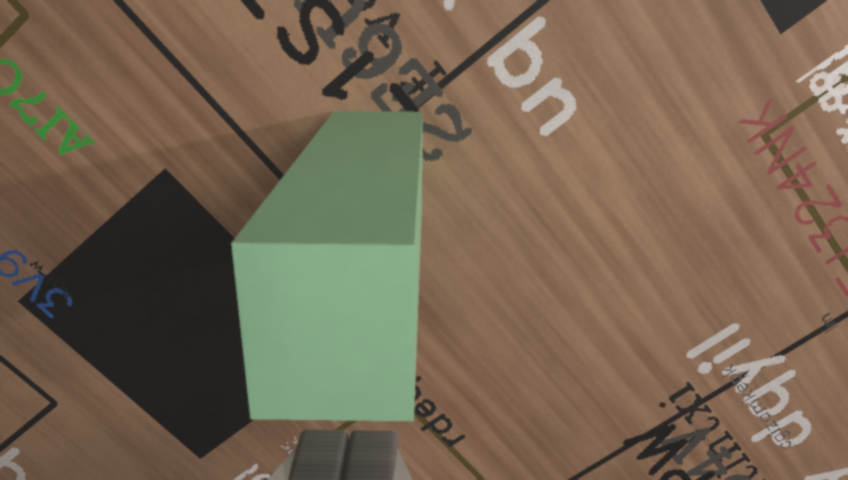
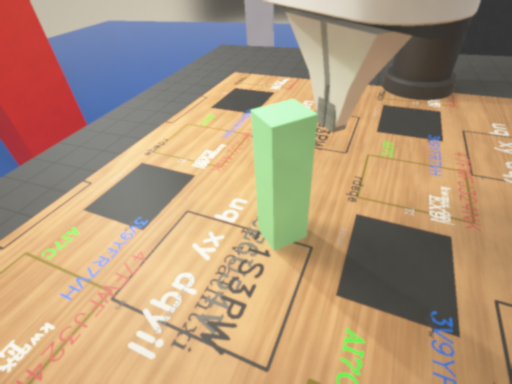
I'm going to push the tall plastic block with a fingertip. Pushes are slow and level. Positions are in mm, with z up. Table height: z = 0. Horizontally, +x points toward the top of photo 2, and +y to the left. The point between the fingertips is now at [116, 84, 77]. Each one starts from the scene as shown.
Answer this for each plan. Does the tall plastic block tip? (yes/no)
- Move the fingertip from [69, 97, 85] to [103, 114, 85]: yes
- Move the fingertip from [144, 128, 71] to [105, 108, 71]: yes
